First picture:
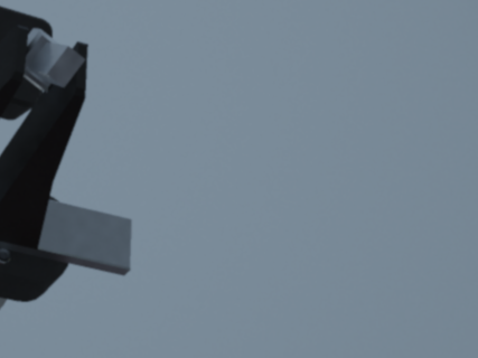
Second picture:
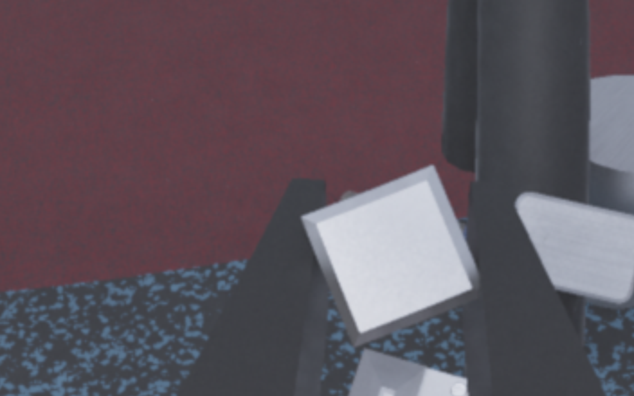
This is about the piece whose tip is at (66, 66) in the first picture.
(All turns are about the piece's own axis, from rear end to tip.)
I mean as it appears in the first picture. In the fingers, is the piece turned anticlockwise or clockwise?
clockwise

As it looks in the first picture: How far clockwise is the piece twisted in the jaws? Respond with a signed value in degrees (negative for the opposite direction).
23
